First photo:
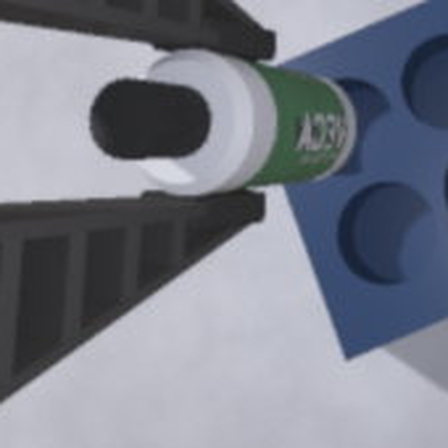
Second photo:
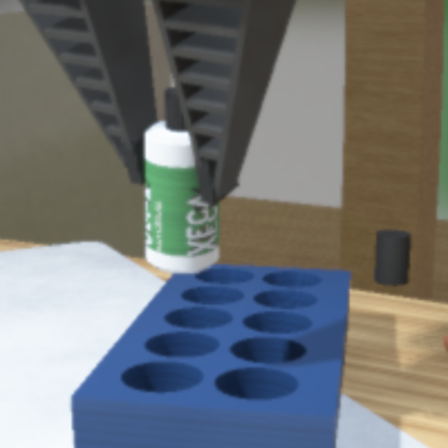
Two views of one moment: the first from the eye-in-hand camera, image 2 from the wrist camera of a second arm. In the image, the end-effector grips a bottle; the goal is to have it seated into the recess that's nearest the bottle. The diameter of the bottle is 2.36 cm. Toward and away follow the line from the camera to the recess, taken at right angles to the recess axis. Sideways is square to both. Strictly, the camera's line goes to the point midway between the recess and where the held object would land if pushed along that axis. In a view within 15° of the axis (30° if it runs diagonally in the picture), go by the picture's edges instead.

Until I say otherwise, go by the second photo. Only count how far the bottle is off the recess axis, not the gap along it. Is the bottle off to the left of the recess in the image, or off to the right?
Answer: It's off to the right.
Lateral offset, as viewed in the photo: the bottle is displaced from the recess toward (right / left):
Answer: Right
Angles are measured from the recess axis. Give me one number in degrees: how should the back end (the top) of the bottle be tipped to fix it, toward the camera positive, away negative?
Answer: -10°
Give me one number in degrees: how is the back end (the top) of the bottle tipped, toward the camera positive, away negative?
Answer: +10°
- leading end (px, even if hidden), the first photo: (310, 128)
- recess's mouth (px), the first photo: (345, 126)
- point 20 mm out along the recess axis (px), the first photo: (324, 115)
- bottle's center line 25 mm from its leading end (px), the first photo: (249, 125)
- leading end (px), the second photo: (182, 260)
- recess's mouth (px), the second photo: (162, 376)
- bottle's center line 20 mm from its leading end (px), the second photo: (182, 204)
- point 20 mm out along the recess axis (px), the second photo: (161, 321)
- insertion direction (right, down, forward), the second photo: [0.01, 0.95, 0.31]
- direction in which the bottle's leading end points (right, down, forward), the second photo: [-0.01, 0.88, 0.47]
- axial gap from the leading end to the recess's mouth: 41 mm
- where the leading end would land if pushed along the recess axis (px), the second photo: (183, 376)
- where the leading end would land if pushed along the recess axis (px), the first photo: (357, 147)
